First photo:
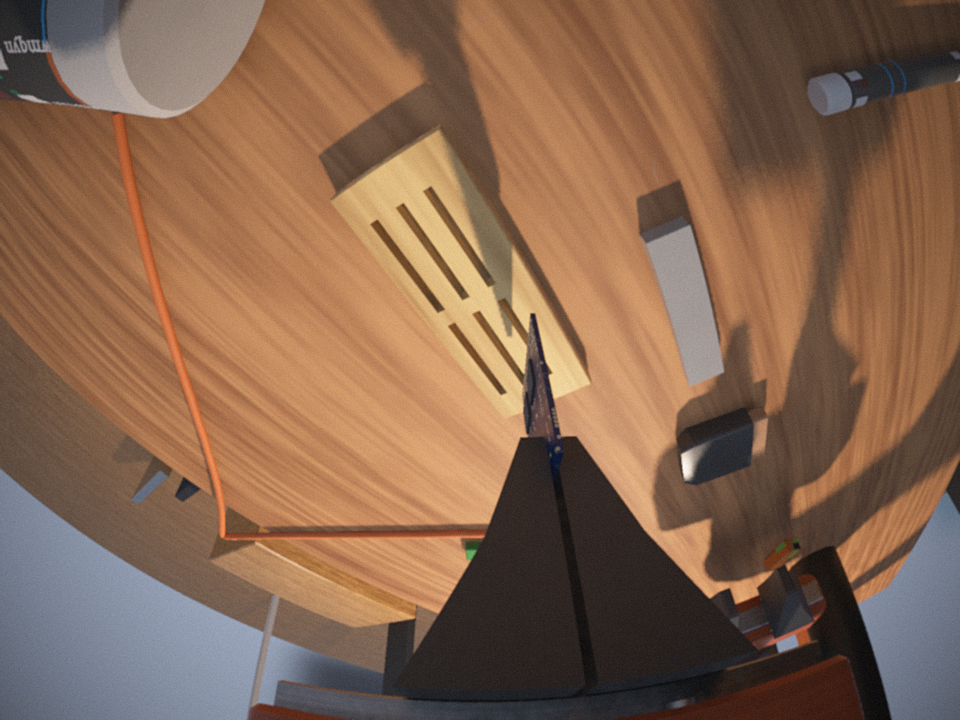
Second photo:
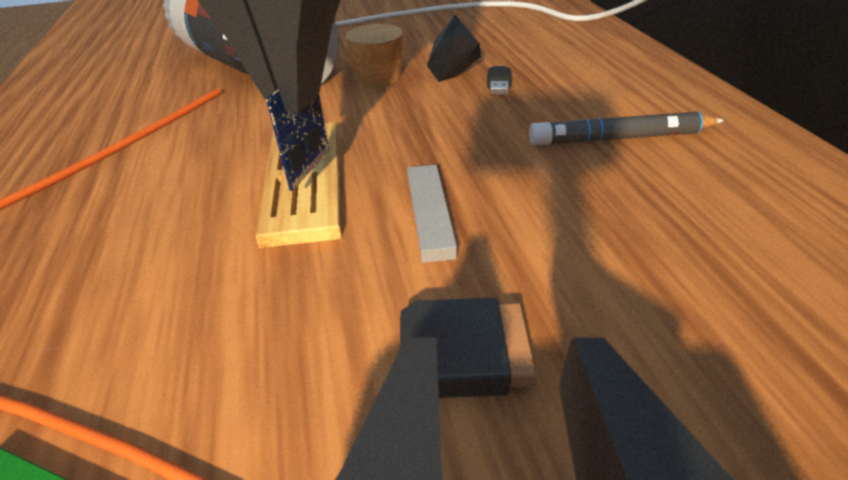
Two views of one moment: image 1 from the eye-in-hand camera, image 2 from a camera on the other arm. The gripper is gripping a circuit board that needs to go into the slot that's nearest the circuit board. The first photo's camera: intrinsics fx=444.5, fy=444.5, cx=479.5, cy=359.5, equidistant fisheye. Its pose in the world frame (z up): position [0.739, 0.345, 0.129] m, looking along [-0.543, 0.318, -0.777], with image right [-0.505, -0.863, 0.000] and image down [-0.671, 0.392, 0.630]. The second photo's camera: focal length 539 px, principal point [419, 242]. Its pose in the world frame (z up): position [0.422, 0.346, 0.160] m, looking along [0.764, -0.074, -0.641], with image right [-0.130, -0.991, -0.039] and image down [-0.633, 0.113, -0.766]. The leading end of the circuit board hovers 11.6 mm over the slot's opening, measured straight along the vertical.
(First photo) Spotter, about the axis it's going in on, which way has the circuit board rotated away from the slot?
Clockwise
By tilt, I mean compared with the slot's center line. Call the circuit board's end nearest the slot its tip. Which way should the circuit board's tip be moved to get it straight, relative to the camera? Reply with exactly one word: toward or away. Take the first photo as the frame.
away
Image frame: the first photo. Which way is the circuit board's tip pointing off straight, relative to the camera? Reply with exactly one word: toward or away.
toward
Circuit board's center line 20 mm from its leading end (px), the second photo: [302, 135]
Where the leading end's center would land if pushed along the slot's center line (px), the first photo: [525, 335]
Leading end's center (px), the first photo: [528, 357]
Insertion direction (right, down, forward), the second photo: [0.04, 0.77, 0.64]
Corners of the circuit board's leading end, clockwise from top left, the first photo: [529, 312], [535, 312], [526, 394], [521, 395]
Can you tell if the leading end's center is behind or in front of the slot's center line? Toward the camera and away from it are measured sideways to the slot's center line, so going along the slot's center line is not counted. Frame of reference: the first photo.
In front
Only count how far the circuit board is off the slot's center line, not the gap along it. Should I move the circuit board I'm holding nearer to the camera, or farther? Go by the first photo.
I should move it farther.
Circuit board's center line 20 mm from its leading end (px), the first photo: [536, 405]
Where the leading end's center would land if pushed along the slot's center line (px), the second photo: [314, 189]
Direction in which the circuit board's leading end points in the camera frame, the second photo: [0.03, 0.71, 0.70]
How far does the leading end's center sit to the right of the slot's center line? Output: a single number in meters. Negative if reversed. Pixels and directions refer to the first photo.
0.000
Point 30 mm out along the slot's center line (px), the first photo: [535, 401]
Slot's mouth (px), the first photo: [527, 339]
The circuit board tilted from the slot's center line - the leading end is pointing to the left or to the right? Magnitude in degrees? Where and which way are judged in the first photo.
2° left
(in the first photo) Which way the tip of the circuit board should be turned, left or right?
It should be turned to the right.
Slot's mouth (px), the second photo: [313, 191]
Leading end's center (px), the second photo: [310, 170]
